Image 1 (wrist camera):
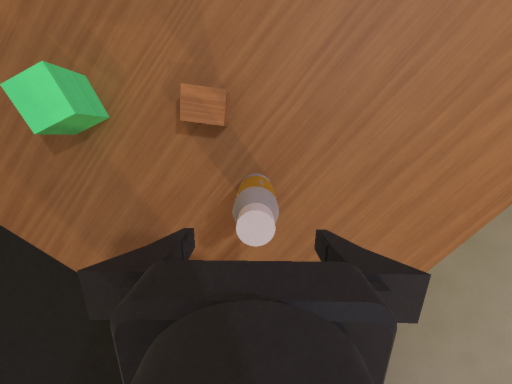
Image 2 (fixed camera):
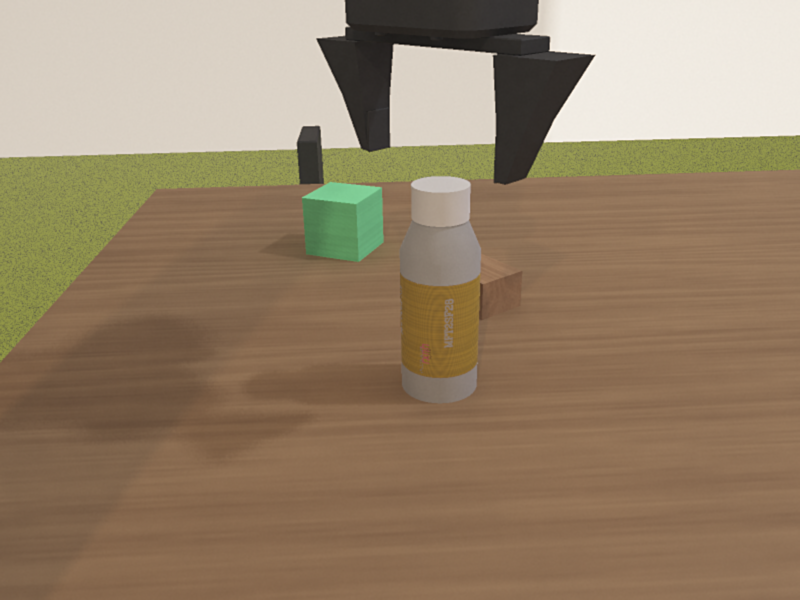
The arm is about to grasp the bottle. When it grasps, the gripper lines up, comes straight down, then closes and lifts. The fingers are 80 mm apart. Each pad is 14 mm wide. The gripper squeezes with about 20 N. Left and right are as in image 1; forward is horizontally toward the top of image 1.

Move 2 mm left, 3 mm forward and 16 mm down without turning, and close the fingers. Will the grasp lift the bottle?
Yes.

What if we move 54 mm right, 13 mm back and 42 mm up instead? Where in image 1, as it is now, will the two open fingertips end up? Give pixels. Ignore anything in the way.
(282, 304) and (447, 305)

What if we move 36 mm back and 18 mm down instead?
(204, 267) and (305, 268)

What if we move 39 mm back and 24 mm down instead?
(206, 267) and (303, 268)

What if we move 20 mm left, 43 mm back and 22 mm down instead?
(182, 272) and (280, 273)

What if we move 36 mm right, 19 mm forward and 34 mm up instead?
(246, 234) and (412, 236)

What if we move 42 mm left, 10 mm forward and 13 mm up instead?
(115, 232) and (251, 233)

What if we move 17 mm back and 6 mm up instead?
(194, 264) and (315, 266)

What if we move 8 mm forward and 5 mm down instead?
(196, 223) and (313, 224)
